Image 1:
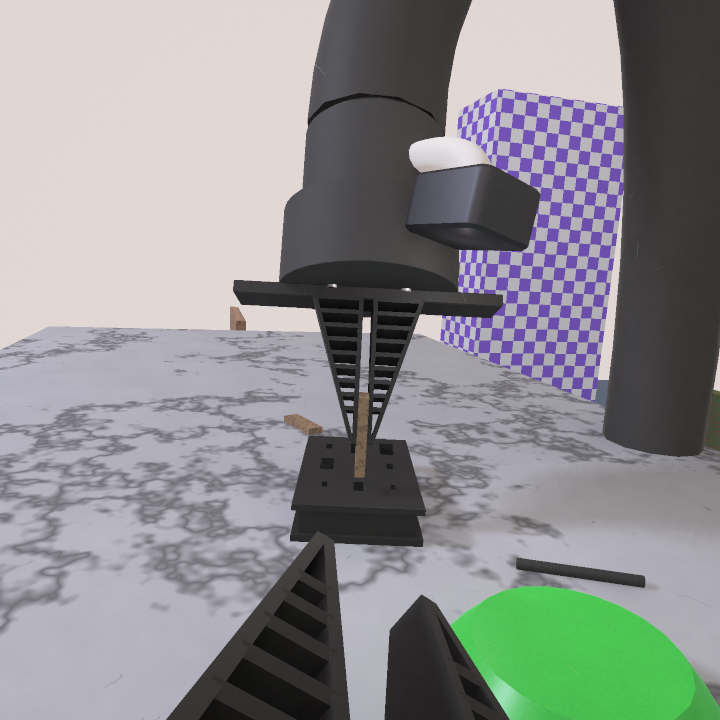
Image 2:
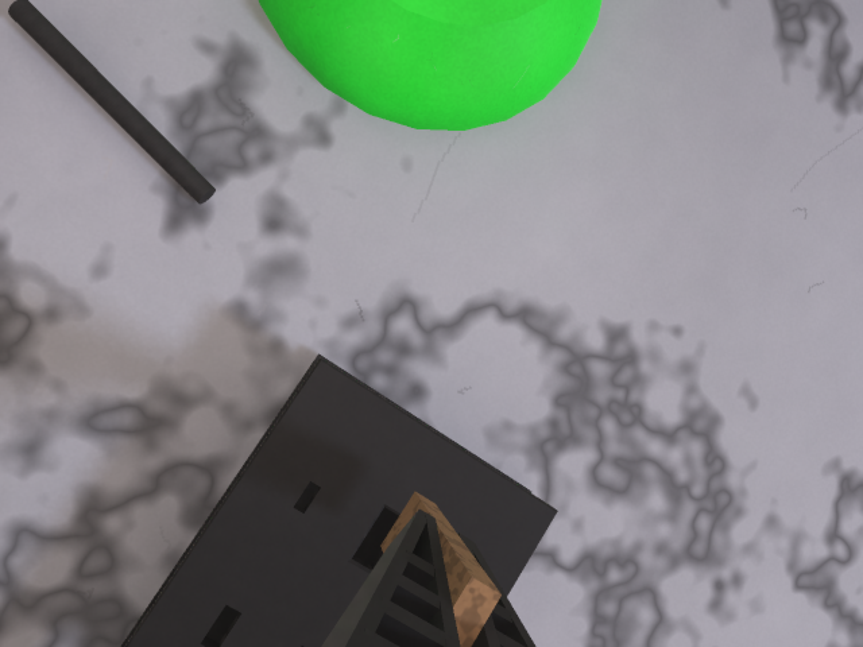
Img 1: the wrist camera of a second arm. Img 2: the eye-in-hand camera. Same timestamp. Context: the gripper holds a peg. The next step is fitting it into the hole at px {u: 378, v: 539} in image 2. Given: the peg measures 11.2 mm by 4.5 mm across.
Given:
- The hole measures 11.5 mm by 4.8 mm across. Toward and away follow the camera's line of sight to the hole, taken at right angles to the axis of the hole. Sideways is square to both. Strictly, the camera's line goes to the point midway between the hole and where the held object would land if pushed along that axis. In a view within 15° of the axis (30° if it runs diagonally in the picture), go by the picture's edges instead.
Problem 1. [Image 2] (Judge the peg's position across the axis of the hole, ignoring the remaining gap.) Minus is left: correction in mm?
-6.1 mm
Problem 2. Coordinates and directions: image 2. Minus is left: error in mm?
6.1 mm
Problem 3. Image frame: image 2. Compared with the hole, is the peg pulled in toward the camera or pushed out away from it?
Pulled in
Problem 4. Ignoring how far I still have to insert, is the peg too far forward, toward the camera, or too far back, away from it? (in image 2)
It's too far forward.
